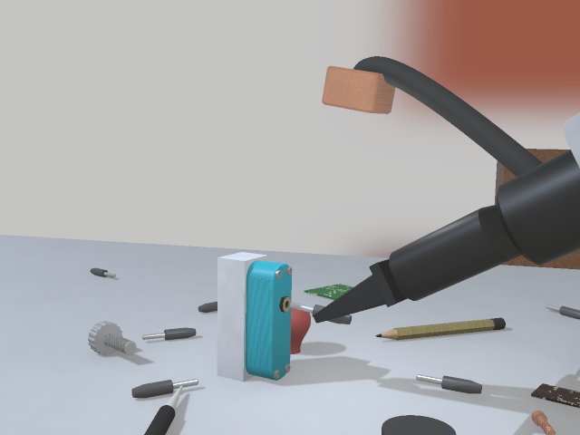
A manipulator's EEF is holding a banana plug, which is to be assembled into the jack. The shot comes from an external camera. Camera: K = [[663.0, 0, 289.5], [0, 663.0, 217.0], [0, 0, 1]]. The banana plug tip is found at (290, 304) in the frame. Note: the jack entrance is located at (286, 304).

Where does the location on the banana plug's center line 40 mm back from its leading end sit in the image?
(346, 319)
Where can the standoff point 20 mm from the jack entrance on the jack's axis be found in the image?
(313, 308)
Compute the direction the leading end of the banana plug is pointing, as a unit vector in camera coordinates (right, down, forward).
[-0.90, -0.18, 0.40]
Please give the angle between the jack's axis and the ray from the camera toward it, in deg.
60.6°
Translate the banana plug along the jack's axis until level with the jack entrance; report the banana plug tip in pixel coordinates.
(288, 303)
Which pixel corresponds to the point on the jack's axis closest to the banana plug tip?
(288, 304)
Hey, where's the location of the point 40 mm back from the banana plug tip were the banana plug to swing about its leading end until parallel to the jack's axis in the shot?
(344, 313)
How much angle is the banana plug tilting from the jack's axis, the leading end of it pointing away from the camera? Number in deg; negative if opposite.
-7.1
